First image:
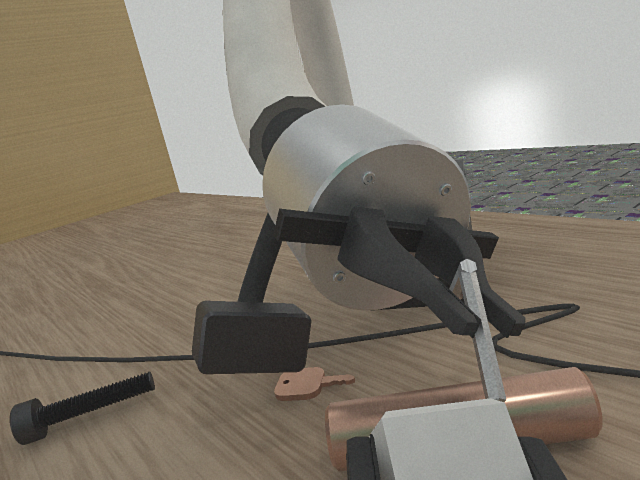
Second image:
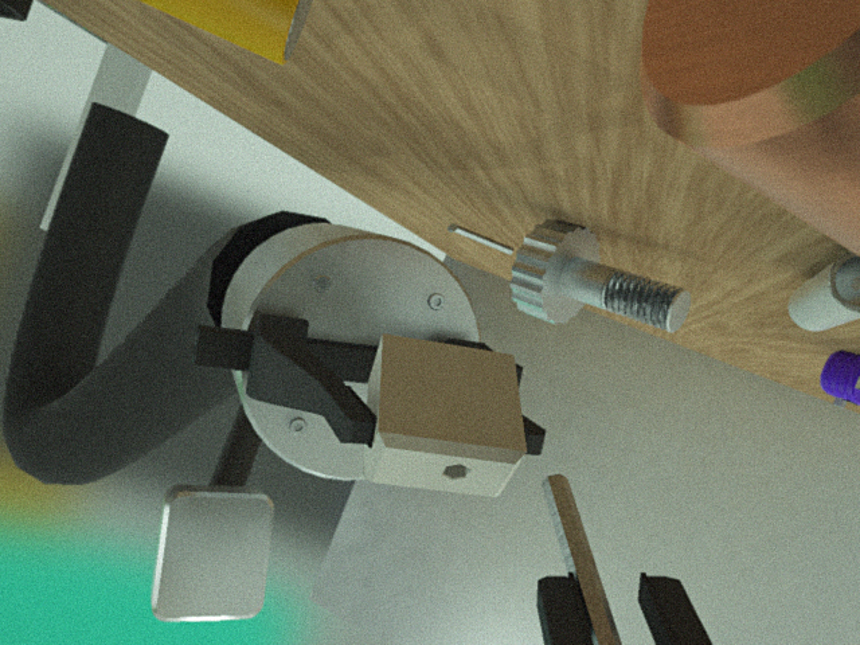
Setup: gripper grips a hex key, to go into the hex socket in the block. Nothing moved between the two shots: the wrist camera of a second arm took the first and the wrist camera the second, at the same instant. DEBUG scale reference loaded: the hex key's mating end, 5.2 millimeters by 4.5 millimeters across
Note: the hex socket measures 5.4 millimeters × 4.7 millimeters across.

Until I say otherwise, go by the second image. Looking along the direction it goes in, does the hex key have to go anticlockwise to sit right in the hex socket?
Yes
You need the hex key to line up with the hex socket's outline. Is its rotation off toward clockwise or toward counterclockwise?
It's off toward clockwise.
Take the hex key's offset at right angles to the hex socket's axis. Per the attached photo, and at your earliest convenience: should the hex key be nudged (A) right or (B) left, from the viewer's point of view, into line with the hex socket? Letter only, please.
B
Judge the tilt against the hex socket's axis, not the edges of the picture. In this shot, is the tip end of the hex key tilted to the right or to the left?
It's tilted to the left.
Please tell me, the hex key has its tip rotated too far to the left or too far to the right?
Too far to the left.
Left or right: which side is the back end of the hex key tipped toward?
Right
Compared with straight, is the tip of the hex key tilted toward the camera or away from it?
The tip is tilted 3° toward the camera.
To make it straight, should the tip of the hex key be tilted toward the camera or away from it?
The tip should be tilted 3° away from the camera.
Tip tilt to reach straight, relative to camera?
3° away from the camera.
